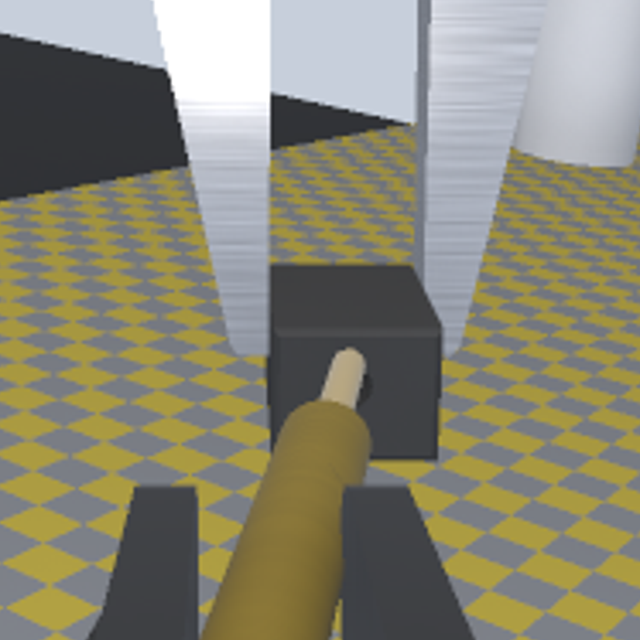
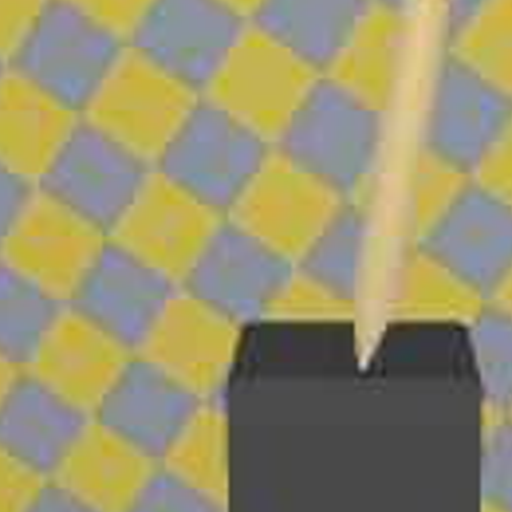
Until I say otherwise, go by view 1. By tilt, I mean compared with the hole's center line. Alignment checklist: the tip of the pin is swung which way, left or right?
right

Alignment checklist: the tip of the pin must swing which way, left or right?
left

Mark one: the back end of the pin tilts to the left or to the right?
left

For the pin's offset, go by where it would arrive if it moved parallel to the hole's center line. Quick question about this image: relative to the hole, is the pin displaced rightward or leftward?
It's displaced rightward.

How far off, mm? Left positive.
-1.6 mm

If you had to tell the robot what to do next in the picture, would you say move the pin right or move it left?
I'd say move it left.

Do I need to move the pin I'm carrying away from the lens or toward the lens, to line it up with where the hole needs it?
I need to move it away from the lens.

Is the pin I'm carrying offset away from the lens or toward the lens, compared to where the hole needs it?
It's offset toward the lens.

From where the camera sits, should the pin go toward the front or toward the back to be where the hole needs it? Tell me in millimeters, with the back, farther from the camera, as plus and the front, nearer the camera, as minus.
+4.1 mm
